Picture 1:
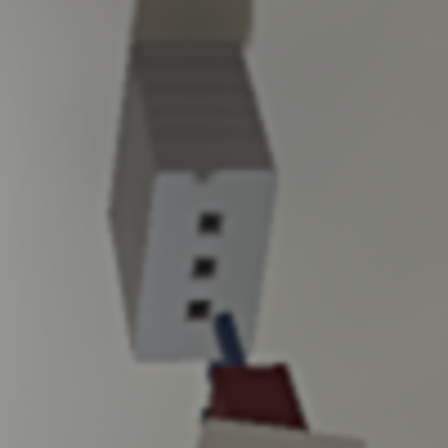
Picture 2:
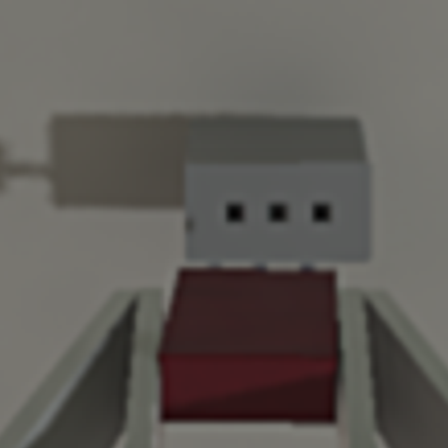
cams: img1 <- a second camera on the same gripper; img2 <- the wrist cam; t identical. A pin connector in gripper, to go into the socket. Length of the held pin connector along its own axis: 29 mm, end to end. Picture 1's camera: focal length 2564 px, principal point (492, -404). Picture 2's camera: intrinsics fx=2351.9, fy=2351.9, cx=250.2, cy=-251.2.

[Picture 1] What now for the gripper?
Tilt the pin connector's back end 3° to the left, pivoting on its tip. Move the pin connector 0.7 mm to the right and 1.7 mm further from the camera. Then push it straight in.
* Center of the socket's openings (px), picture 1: (205, 267)
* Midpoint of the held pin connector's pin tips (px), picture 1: (215, 367)
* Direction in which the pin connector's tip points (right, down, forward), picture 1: [-0.28, -0.35, 0.90]
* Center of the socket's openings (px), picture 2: (278, 213)
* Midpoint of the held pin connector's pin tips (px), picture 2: (260, 271)
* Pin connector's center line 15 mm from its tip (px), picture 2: (254, 327)
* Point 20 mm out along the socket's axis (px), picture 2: (281, 287)
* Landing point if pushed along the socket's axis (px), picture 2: (260, 227)
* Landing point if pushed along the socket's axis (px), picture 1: (190, 249)
